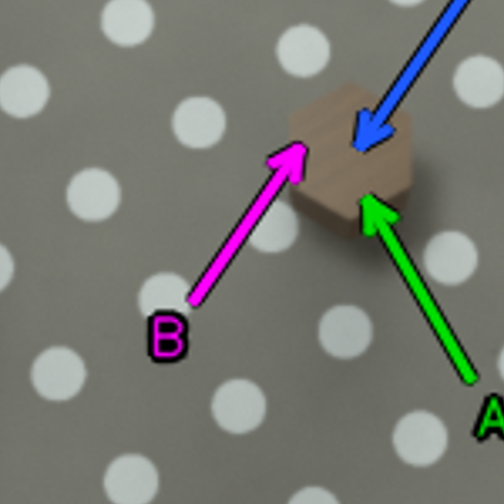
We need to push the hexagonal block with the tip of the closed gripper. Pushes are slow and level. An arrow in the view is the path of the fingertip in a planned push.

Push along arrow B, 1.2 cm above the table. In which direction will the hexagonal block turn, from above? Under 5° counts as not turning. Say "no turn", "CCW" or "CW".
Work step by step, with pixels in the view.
The push goes from (194, 300) to (299, 149).
In the view, it goes mostly up.
The center of mass is at (349, 162). Projected to the push's height, it's at (348, 168).
The push's line passes left of the center of mass.
Pushing up, left of the center of mass, turns it clockwise.
Answer: CW
